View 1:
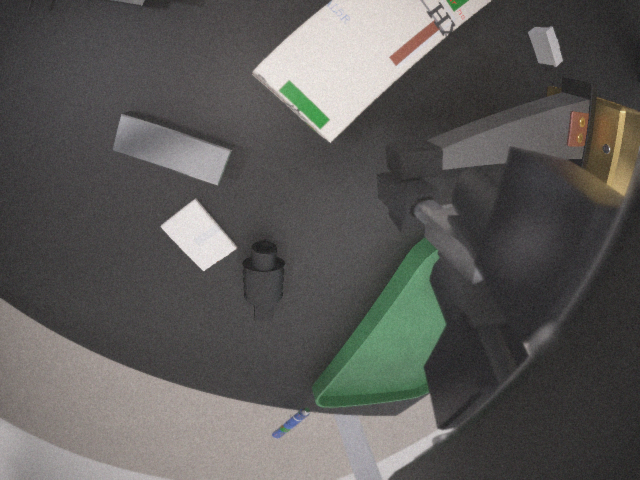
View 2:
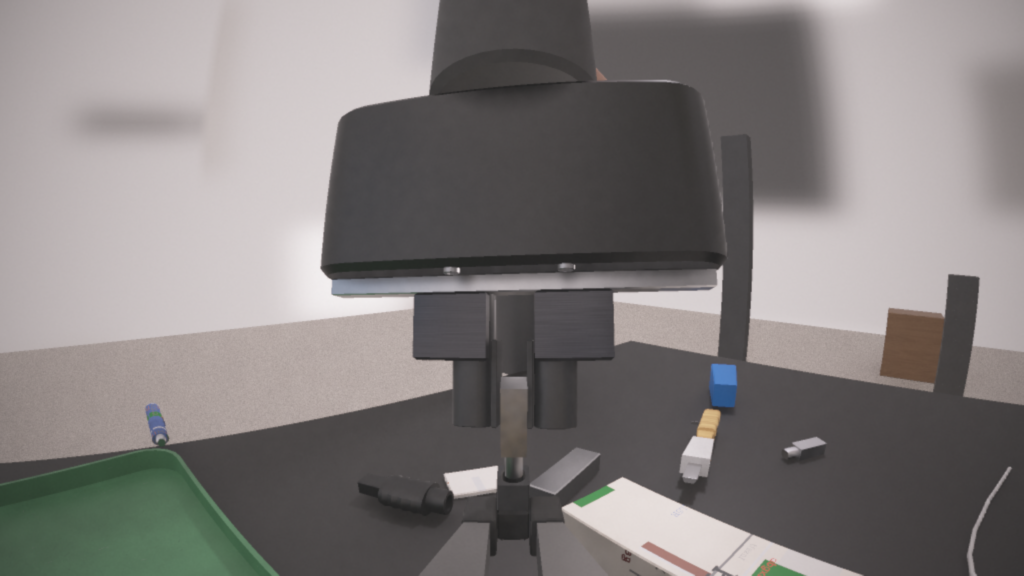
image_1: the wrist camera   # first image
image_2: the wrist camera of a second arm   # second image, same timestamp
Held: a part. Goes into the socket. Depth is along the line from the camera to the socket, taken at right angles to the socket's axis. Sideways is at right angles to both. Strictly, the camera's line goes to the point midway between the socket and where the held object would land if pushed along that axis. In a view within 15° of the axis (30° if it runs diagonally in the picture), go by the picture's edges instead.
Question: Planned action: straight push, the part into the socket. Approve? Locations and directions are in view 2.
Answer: Yes. It's lined up and straight, so guide it straight in.

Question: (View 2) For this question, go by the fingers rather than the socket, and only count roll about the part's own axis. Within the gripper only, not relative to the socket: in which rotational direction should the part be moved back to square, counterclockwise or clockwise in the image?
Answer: Clockwise

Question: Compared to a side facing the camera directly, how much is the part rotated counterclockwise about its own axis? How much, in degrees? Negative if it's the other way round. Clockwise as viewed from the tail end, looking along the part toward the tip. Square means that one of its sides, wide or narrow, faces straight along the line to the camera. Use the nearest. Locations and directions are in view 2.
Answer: 0
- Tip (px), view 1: (424, 208)
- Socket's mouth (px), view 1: (423, 207)
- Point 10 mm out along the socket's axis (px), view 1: (441, 222)
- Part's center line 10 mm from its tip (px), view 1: (442, 222)
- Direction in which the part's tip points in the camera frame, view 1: [-0.24, -0.51, 0.82]
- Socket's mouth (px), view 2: (513, 474)
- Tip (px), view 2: (513, 473)
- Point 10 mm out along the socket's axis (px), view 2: (513, 448)
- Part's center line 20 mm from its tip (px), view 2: (513, 418)
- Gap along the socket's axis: 0.6 mm
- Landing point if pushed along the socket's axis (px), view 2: (513, 474)
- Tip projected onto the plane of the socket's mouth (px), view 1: (423, 207)
